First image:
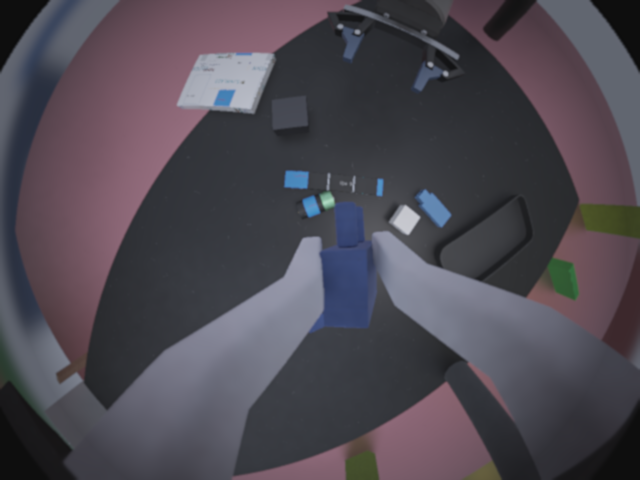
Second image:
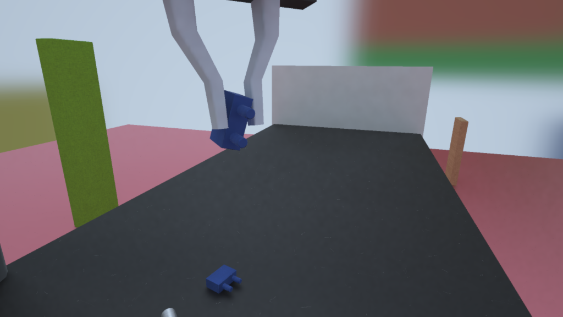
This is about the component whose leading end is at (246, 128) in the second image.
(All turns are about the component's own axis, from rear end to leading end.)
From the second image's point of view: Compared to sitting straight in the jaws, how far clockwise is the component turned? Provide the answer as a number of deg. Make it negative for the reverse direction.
15.7
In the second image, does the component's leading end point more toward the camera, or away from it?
toward
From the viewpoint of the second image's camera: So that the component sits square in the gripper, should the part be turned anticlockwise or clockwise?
anticlockwise
